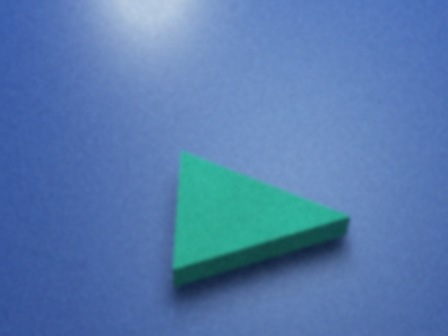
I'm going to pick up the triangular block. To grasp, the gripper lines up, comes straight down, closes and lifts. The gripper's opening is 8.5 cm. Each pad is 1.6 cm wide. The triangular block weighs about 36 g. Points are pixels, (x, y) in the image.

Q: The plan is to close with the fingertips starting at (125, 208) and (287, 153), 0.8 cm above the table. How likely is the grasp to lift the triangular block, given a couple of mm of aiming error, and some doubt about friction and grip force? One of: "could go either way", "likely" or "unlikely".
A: could go either way
